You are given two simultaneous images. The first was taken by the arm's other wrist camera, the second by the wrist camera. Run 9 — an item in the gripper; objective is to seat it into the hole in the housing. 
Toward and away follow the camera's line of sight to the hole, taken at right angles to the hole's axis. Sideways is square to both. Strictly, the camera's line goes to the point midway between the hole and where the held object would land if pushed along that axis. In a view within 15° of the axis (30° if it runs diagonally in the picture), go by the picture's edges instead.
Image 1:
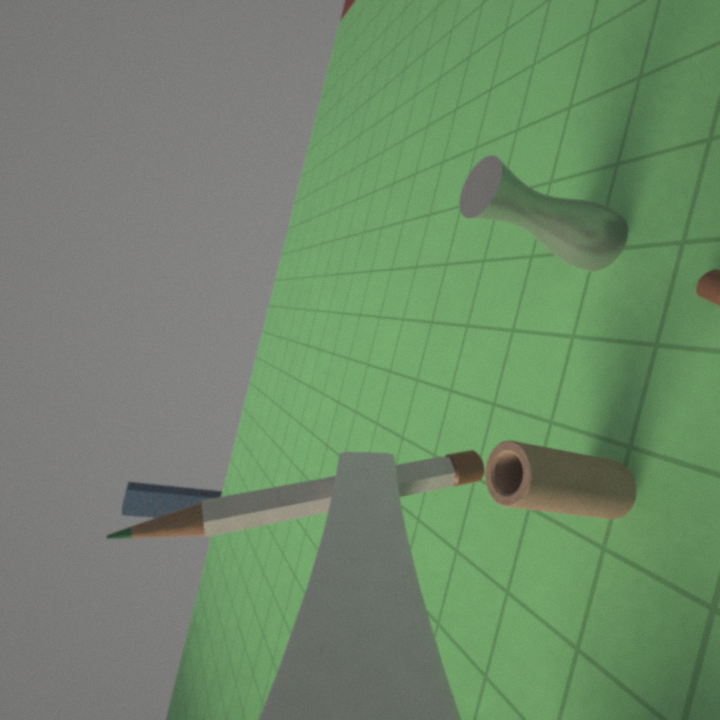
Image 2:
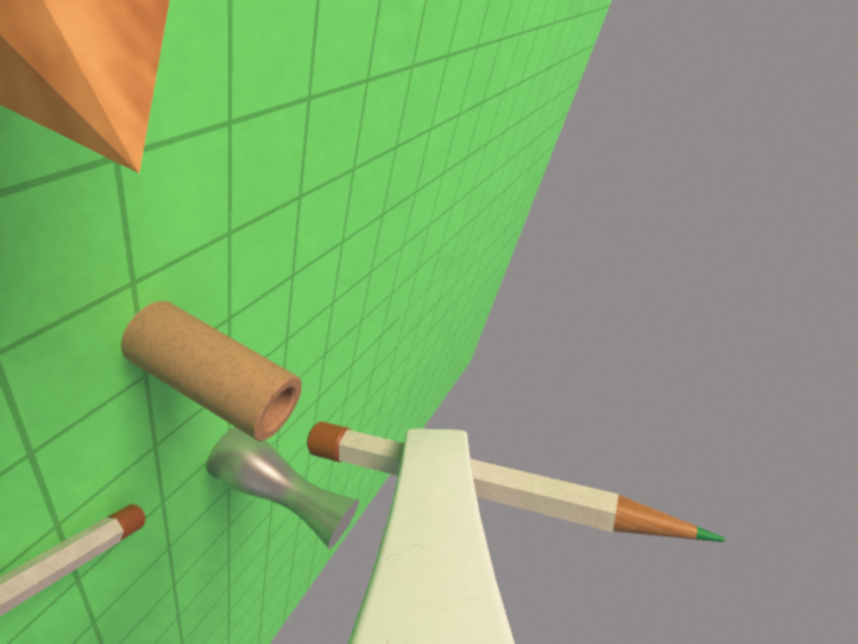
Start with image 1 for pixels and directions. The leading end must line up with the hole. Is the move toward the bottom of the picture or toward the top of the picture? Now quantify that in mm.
Down, 1.0 mm

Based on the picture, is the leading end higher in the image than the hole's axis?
Yes

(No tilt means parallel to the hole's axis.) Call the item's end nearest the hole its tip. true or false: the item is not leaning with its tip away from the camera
true

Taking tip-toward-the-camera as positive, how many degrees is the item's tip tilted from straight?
9 degrees

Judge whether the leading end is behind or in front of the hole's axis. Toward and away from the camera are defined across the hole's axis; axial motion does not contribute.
In front

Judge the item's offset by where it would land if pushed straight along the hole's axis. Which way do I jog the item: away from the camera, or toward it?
away

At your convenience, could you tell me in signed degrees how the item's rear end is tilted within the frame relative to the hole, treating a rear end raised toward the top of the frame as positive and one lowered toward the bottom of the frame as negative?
-17°

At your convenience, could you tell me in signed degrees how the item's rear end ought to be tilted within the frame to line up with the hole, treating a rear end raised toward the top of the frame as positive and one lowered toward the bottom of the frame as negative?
+17°
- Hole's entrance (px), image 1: [506, 472]
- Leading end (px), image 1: [477, 465]
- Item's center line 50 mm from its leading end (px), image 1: [319, 495]
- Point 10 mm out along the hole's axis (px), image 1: [481, 469]
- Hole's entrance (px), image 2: [280, 409]
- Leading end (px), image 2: [314, 437]
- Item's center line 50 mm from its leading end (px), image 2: [486, 480]
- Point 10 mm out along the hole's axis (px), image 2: [308, 426]
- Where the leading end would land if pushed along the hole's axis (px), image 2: [276, 414]
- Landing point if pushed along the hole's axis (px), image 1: [509, 470]

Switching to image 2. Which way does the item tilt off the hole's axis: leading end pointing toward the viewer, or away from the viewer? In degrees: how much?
Away, 13 degrees

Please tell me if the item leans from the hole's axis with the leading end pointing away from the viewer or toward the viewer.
Away
